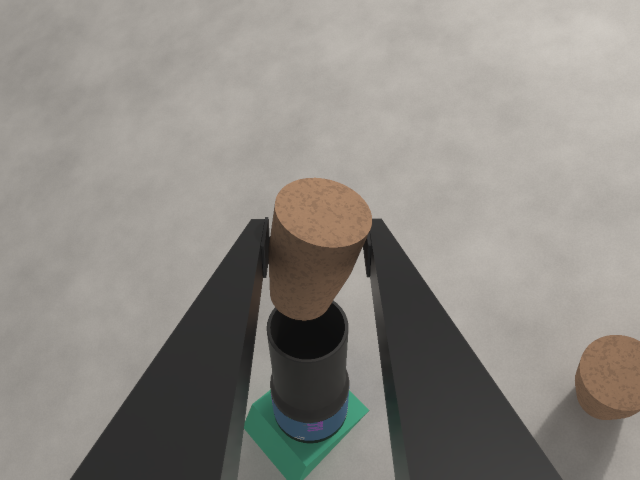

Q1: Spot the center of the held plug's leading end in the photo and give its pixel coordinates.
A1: (300, 295)

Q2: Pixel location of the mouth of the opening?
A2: (307, 326)

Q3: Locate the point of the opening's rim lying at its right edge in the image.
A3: (344, 324)

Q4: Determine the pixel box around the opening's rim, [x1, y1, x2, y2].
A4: [270, 295, 344, 359]

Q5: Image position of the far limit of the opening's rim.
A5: (306, 295)

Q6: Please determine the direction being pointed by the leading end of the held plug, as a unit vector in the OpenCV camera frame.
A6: [-0.20, 0.68, 0.71]

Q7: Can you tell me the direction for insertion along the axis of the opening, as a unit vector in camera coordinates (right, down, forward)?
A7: [0.00, 0.63, 0.77]

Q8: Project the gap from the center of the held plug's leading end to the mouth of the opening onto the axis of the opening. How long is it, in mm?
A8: 28.2 mm

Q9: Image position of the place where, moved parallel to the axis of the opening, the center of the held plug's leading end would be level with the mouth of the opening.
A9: (302, 334)

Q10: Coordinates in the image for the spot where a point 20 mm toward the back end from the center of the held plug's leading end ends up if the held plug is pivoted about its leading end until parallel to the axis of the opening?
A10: (298, 261)

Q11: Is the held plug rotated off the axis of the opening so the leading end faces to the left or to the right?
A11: left

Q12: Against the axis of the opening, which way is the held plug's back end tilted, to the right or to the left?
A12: right

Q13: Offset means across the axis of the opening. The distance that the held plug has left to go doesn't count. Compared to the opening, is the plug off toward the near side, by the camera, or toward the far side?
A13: Toward the near side, 4.0 mm.

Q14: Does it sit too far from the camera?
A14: No.

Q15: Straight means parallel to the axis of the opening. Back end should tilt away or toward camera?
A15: toward

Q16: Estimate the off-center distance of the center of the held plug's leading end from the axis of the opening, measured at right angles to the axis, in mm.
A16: 4.6
